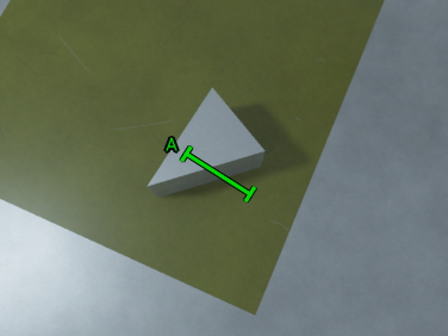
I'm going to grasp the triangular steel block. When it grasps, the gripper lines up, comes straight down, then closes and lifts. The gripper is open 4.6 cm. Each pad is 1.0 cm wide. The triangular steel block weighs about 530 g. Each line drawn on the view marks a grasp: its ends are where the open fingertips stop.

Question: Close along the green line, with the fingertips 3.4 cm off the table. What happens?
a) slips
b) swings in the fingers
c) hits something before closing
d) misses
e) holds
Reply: c
